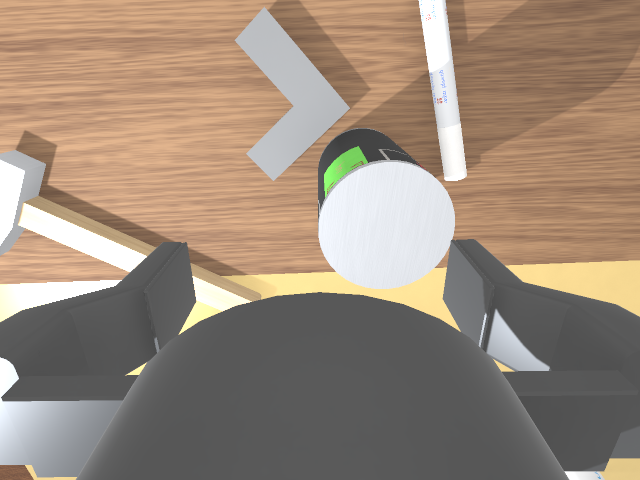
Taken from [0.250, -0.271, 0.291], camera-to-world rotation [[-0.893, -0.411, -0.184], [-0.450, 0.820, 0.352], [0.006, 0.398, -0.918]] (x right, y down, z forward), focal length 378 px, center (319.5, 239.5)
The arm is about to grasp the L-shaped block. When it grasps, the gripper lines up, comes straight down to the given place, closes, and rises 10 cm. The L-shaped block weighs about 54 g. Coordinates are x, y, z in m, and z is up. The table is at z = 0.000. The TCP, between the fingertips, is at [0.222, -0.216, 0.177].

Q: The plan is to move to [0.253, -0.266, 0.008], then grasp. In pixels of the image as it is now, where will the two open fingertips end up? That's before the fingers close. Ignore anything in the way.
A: [247, 80] and [373, 79]

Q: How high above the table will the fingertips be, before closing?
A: 0.008 m

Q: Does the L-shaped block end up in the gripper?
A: Yes.

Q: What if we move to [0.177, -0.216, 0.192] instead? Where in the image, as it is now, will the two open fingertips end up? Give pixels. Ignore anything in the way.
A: [308, 349] and [575, 347]

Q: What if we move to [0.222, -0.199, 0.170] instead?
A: [182, 300] and [414, 298]
